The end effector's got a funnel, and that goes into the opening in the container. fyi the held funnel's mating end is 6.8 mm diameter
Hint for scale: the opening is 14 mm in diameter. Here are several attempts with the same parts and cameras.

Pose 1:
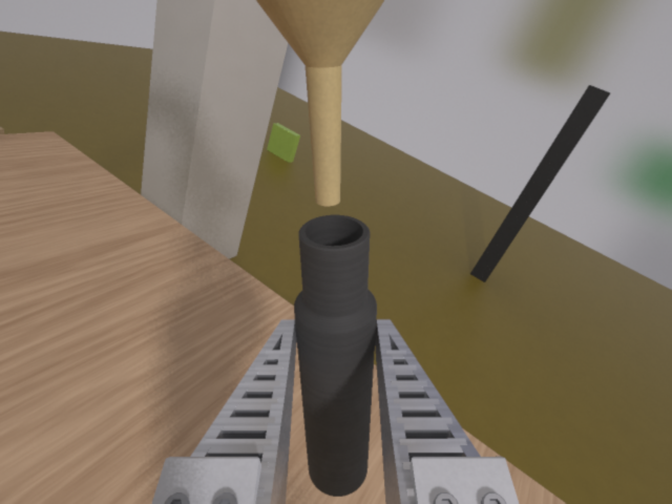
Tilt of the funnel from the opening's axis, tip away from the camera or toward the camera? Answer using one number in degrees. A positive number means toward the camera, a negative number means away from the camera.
0
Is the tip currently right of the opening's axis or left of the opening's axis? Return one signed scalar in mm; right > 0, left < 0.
-1.3
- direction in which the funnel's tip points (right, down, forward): [0.02, 0.84, 0.54]

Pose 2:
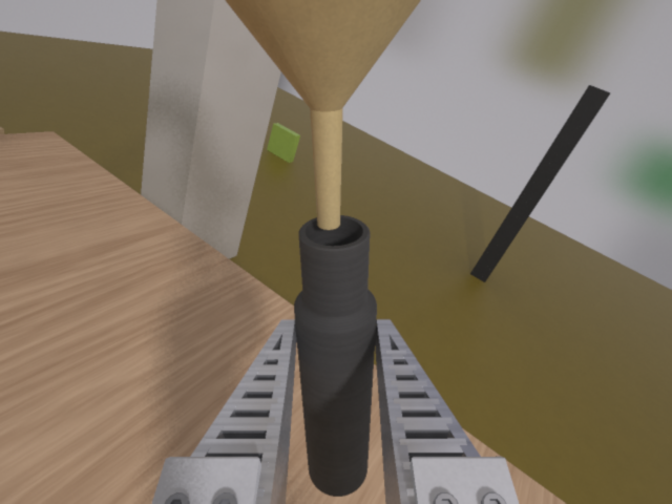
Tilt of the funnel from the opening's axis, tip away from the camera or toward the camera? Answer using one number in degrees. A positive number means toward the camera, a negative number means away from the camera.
0
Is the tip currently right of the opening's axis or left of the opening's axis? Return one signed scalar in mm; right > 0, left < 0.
-1.3
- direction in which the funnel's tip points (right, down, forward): [0.01, 0.84, 0.55]

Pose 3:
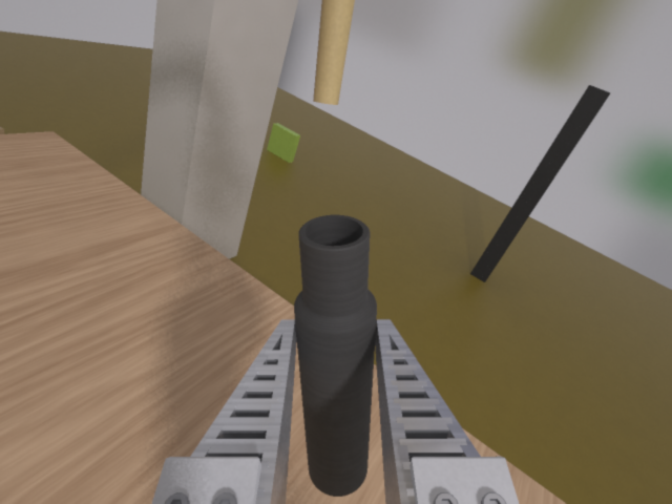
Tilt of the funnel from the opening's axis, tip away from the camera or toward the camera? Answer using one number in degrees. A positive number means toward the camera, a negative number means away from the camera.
9
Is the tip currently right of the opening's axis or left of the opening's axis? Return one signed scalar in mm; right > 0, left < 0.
-1.4
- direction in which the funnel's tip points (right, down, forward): [-0.14, 0.90, 0.40]

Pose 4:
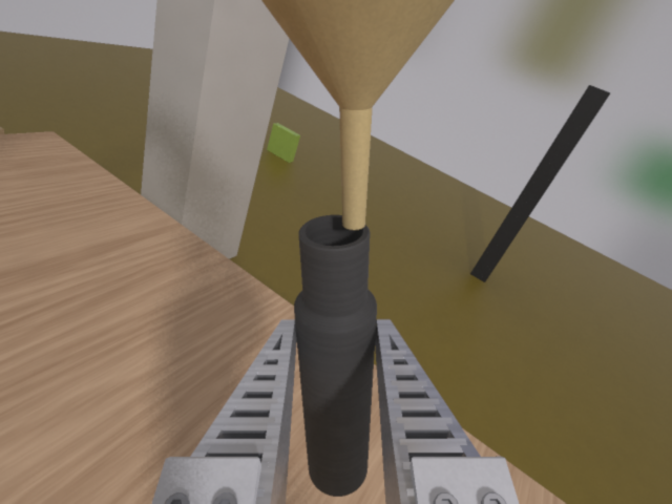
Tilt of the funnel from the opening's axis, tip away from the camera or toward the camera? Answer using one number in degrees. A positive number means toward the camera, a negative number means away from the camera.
1
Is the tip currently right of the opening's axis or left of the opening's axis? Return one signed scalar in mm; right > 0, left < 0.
4.7
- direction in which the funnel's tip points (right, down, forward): [0.01, 0.84, 0.54]

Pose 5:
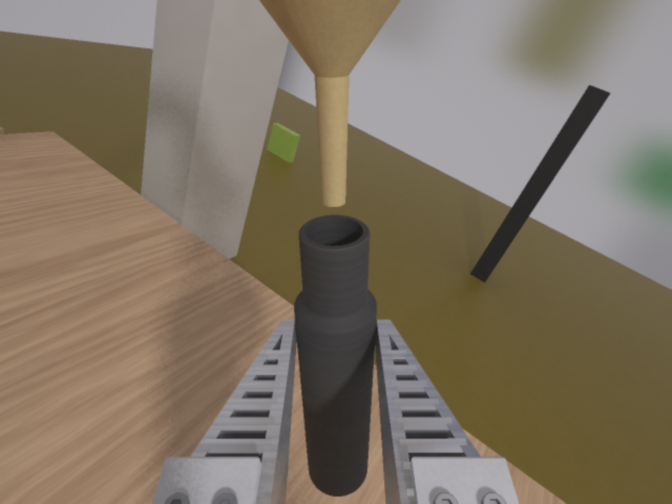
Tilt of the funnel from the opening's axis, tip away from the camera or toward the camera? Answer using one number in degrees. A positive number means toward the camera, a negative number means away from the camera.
0
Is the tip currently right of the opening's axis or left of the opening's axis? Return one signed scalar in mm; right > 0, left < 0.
0.0
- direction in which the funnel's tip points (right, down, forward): [0.01, 0.84, 0.55]

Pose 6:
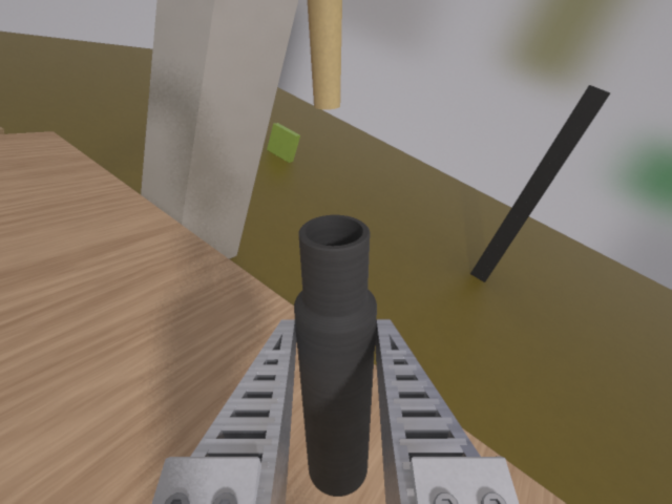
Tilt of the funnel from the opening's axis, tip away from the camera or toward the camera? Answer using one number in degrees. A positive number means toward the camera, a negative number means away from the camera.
0
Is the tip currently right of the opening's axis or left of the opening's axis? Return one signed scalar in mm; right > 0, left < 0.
-1.0
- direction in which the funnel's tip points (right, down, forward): [0.01, 0.84, 0.55]

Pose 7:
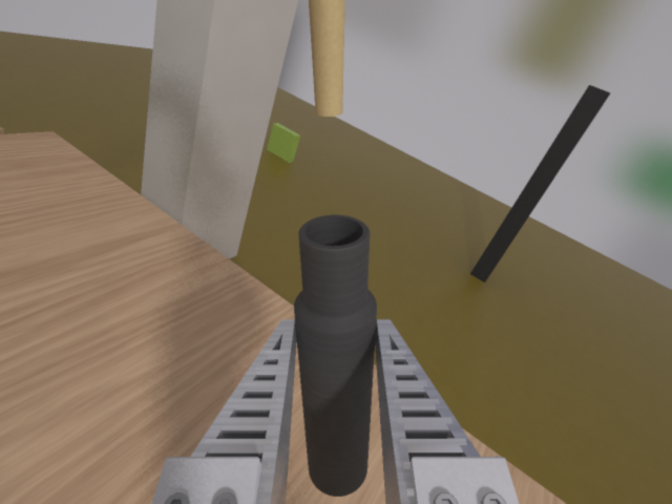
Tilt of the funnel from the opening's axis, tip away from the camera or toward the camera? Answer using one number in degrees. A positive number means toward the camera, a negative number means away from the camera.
0
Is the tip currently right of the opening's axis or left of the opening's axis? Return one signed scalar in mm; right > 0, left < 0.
-0.7
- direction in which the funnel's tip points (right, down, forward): [0.01, 0.84, 0.55]

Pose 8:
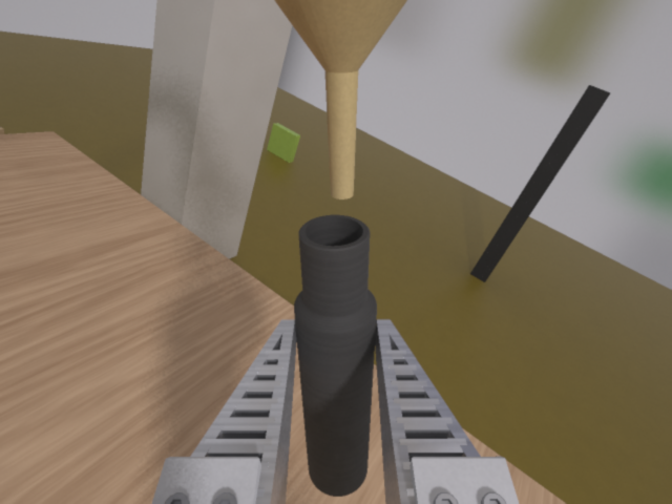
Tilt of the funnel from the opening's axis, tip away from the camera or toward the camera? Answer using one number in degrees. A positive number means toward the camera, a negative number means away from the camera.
0
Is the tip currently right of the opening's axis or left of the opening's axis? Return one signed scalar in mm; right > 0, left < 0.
1.9
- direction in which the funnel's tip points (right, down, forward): [0.01, 0.84, 0.55]
